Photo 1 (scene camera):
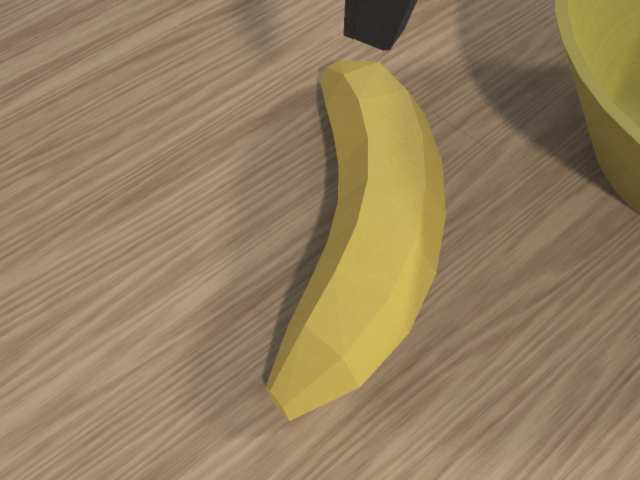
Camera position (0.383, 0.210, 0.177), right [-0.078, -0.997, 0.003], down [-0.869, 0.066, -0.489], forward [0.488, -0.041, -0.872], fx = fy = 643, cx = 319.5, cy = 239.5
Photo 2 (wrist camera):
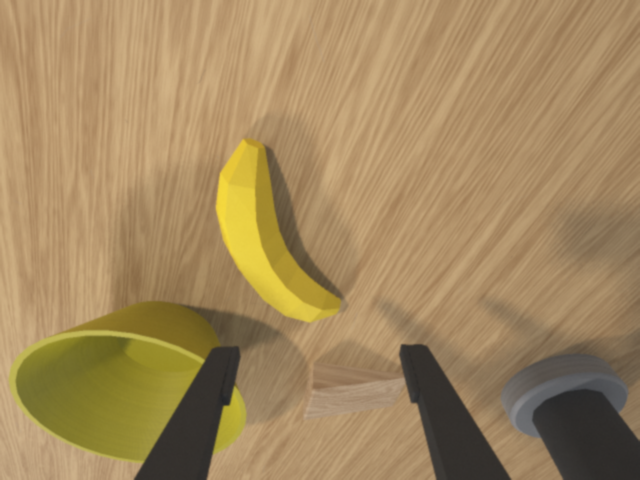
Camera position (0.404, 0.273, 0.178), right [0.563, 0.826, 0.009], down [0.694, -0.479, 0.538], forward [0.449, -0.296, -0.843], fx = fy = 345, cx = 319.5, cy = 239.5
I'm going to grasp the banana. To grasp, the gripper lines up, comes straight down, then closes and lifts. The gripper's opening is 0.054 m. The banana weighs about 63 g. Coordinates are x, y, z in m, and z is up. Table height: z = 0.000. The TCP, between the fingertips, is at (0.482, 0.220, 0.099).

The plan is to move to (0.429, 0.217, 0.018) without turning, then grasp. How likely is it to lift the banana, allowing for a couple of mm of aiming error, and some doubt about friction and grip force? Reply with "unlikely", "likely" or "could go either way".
unlikely
